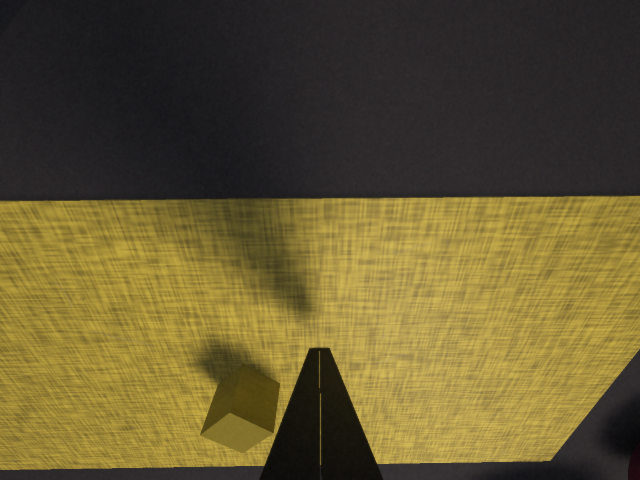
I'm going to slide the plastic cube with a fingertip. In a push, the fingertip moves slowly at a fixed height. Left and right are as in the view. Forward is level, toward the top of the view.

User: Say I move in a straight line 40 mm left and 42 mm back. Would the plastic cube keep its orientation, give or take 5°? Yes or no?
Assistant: Yes

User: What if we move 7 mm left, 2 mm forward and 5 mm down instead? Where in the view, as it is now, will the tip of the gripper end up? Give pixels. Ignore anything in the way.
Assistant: (304, 343)

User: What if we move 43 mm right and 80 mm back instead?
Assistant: (387, 441)

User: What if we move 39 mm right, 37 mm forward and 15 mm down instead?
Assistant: (402, 273)

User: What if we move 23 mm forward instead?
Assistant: (319, 318)

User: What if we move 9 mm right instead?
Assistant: (337, 354)

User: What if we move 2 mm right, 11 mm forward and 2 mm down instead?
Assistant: (322, 335)

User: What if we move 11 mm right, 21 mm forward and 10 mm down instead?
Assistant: (342, 307)
